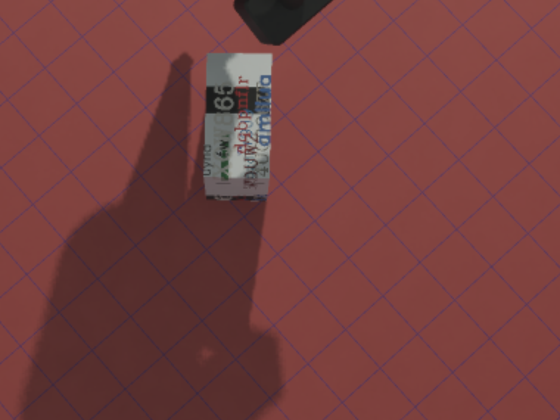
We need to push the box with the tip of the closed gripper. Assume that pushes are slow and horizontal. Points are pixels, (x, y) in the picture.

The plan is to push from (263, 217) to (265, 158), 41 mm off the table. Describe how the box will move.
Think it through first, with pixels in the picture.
In the picture, it goes mostly up.
The center of mass is at (237, 129).
The push's line passes right of the center of mass.
Pushing up, right of the center of mass, turns it counterclockwise.
Answer: It slides, and turns counterclockwise by about 20° (seen from above).
